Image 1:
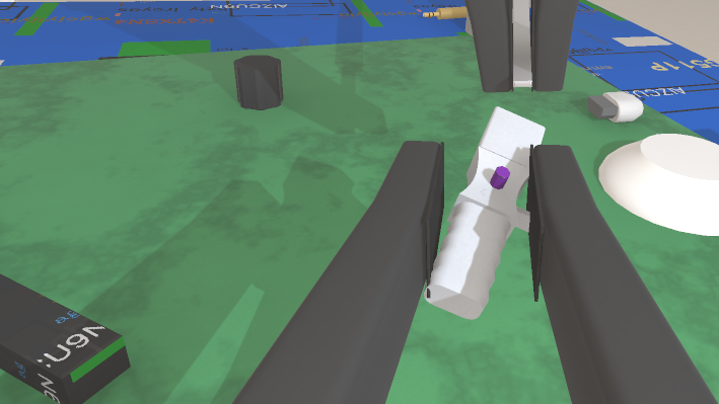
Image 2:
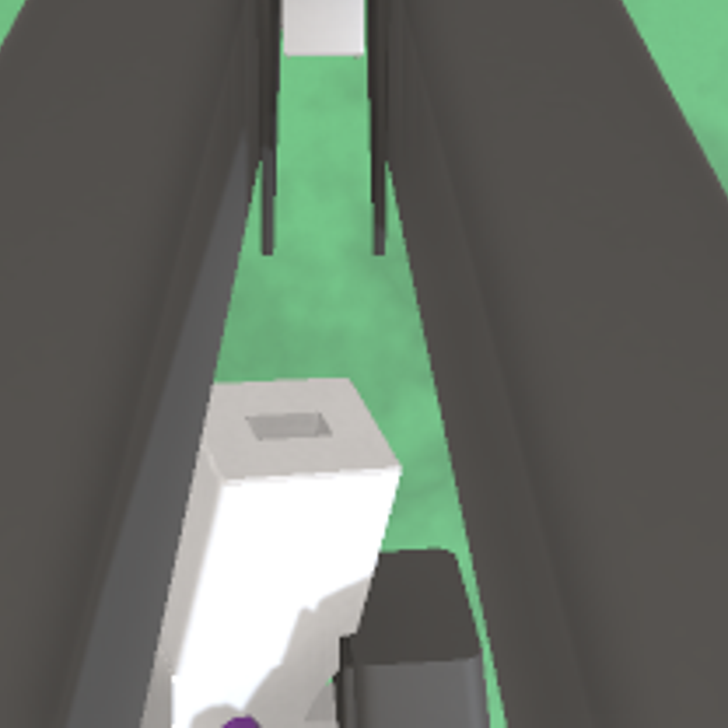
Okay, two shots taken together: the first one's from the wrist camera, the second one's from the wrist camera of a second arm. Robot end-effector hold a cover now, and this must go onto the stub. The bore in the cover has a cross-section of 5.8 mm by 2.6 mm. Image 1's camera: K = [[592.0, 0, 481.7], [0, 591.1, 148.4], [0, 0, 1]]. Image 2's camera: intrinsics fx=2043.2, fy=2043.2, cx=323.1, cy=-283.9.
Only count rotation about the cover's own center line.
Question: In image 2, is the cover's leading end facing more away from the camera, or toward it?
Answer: Toward

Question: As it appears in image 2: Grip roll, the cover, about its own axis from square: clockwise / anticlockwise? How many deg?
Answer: Anticlockwise, 18 degrees

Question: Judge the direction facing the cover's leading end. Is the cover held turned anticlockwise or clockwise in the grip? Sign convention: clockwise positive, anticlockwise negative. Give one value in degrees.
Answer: -18

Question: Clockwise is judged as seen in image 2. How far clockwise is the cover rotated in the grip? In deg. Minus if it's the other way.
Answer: -18

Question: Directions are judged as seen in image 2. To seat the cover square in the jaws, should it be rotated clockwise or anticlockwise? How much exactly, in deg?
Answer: Clockwise, 18 degrees
